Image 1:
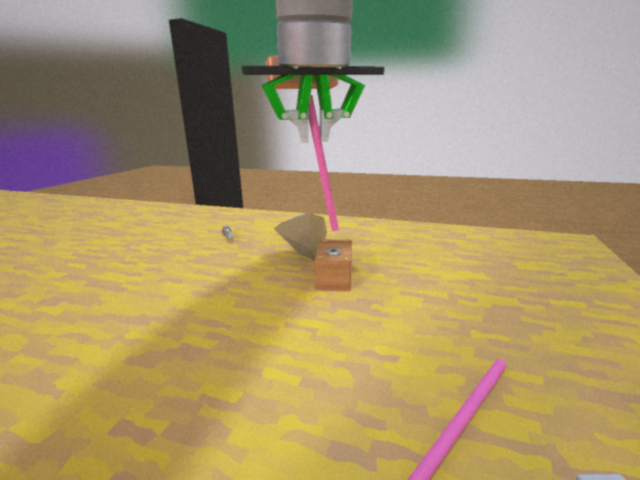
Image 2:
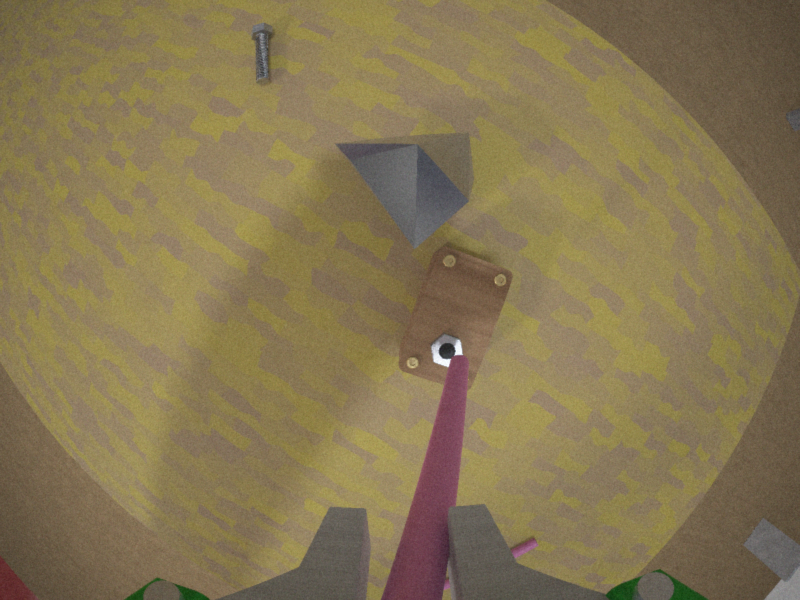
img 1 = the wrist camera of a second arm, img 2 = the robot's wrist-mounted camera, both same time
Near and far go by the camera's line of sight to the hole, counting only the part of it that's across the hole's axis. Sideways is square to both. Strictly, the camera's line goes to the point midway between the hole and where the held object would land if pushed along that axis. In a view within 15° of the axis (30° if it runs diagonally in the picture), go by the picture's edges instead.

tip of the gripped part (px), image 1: (335, 229)
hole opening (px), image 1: (333, 250)
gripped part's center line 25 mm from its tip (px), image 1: (330, 205)
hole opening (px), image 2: (447, 351)
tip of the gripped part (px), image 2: (459, 363)
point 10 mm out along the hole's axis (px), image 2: (450, 356)
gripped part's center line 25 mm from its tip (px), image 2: (455, 388)
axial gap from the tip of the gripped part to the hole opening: 21.5 mm
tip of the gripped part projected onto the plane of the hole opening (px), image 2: (451, 350)
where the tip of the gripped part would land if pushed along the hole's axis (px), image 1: (335, 250)

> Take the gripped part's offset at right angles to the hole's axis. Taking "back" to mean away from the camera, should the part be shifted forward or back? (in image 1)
forward

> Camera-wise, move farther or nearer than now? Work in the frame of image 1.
Nearer

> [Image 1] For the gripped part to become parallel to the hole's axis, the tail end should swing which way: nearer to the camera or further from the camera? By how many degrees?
5.9° further

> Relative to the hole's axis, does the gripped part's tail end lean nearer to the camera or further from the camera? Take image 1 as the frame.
nearer

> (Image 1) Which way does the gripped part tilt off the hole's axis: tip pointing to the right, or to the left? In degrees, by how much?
10.2° right

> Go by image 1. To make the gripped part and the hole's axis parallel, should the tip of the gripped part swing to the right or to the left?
left
